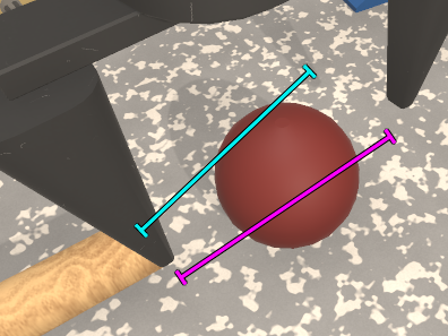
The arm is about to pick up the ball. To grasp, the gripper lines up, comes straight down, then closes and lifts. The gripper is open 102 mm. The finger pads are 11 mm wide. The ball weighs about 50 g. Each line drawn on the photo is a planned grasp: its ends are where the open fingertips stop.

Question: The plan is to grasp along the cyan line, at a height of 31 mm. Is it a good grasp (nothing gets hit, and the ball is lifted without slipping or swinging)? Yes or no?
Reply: No
